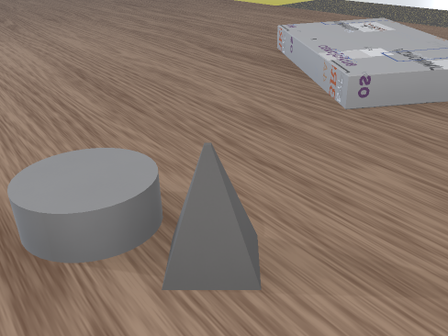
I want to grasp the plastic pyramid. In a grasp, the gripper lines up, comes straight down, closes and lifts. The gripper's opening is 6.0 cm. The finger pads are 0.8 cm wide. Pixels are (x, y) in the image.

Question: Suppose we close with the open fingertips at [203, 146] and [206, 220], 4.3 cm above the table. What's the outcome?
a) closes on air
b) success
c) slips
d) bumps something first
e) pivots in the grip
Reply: b
